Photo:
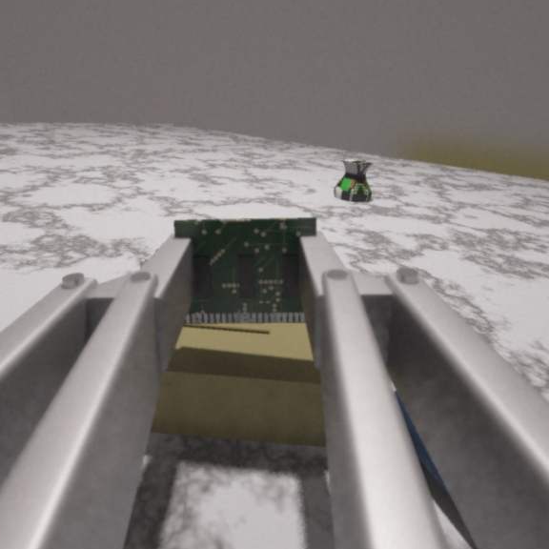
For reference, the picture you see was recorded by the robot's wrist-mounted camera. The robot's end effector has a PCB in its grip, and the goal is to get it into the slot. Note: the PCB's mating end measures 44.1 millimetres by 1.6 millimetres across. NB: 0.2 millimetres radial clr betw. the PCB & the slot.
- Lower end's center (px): x=248, y=322
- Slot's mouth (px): x=209, y=327
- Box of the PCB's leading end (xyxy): [183, 320, 313, 324]
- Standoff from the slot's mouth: 10 mm
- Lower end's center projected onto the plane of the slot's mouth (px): x=245, y=348
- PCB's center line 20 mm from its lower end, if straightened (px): x=253, y=267
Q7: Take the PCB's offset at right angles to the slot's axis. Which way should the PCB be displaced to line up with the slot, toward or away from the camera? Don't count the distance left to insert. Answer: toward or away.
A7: away
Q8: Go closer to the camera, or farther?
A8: Farther.
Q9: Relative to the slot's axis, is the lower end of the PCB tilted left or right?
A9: Right
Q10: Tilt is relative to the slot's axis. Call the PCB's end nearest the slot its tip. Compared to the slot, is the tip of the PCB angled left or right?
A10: Right.
